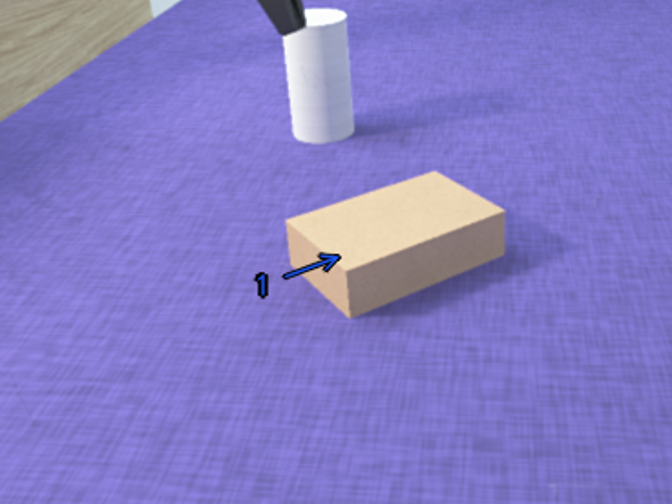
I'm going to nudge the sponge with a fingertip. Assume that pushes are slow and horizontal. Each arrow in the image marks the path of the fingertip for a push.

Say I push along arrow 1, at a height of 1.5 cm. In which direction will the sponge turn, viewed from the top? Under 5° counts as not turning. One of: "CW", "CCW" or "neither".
neither

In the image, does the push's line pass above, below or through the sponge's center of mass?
Through it

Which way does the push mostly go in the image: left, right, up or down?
right
